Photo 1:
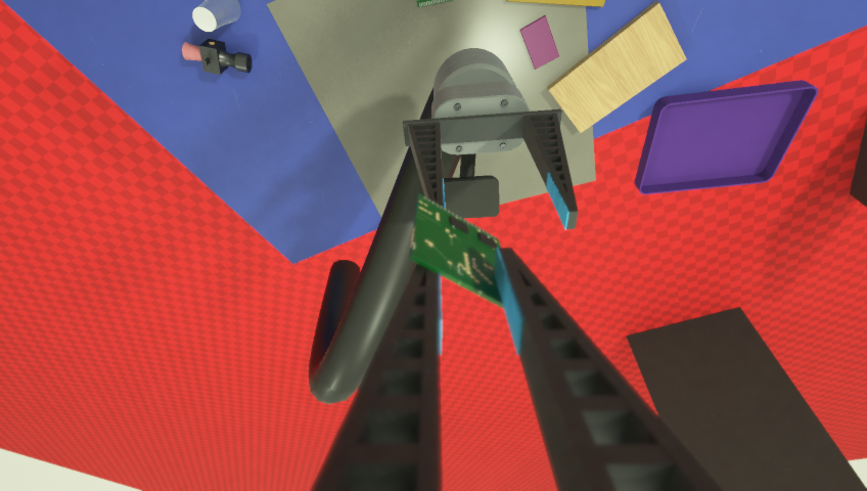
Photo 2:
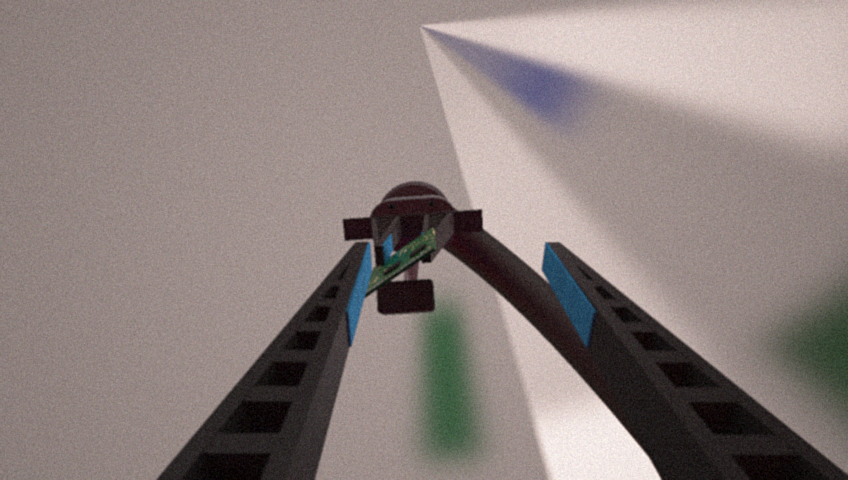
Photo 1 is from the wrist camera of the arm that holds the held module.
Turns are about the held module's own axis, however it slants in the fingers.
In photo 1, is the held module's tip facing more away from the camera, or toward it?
Away
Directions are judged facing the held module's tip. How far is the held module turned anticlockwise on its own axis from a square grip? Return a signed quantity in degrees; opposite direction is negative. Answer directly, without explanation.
+31
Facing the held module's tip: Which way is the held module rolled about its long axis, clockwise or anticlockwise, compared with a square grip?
Anticlockwise
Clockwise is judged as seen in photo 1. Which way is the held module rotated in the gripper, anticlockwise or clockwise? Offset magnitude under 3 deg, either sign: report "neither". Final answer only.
Clockwise
